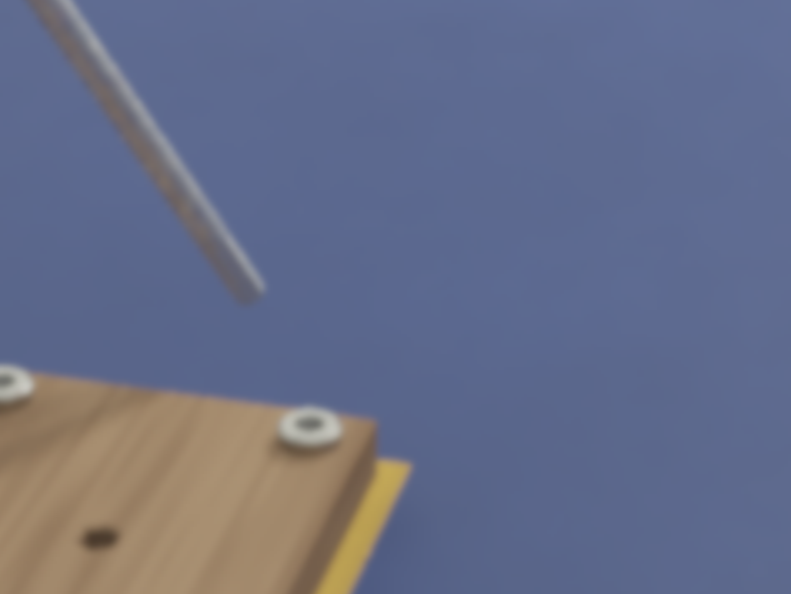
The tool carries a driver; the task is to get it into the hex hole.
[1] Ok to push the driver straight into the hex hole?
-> No. Swing the driver's rear end 23.7 deg right and 21.5 deg to the far side, pivoting on its leading end. Turn it 21.9 deg clockwise, as seen from its rear end. Move the driver 15.7 mm left and 36.9 mm to the near side. Then push it straight in.
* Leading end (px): (251, 295)
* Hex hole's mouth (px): (98, 537)
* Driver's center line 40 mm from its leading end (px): (80, 48)
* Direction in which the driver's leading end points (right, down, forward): [0.32, 0.60, 0.73]
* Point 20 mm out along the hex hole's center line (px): (89, 349)
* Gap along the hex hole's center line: 5.3 mm
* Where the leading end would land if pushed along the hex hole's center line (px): (251, 339)
